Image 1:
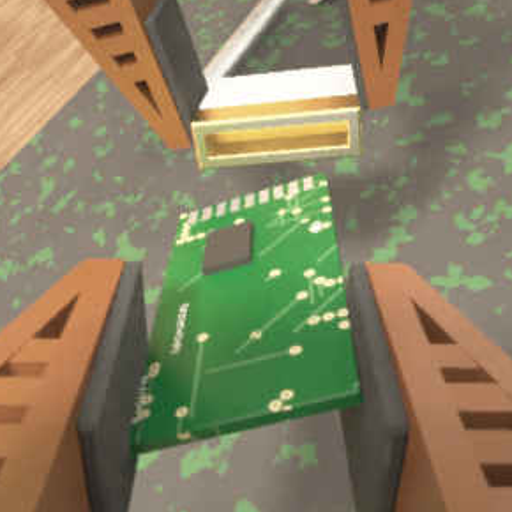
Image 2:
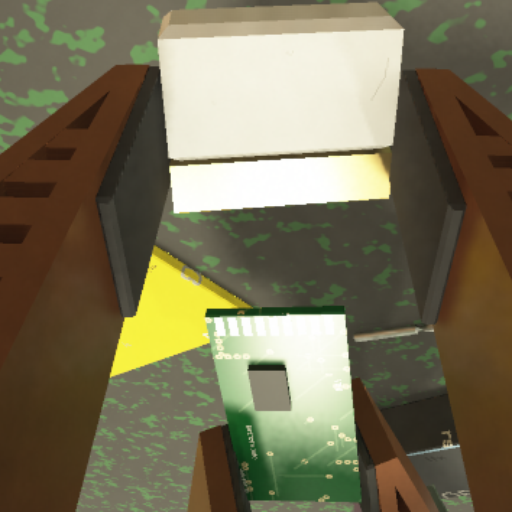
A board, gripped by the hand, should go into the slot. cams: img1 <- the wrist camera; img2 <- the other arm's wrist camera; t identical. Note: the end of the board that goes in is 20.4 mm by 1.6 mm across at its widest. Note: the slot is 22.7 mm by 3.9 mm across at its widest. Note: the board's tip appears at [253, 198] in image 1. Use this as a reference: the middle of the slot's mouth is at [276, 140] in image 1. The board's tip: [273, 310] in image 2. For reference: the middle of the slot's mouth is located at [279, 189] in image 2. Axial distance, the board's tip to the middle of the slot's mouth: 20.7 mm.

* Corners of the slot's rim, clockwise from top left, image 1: [204, 135], [346, 122], [348, 145], [209, 157]
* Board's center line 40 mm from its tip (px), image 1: [241, 398]
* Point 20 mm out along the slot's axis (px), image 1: [261, 197]
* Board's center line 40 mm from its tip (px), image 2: [300, 485]
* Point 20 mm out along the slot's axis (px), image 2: [280, 304]
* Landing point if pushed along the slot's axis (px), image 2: [272, 191]
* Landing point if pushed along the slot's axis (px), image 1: [269, 139]
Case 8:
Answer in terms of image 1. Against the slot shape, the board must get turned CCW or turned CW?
CW
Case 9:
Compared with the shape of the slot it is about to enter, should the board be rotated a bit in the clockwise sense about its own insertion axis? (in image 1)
Yes
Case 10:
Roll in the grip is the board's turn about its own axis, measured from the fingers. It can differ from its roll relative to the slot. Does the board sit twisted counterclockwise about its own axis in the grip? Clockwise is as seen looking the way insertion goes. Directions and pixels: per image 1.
Yes
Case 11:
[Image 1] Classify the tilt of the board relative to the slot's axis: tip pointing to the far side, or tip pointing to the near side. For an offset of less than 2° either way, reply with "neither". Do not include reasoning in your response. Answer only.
Far side
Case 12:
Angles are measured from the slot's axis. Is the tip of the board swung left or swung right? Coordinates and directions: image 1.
It's swung left.
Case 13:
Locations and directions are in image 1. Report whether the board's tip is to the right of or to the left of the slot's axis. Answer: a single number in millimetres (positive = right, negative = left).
-1.1
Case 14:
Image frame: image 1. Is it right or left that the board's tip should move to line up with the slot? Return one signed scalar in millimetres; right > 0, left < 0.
1.1
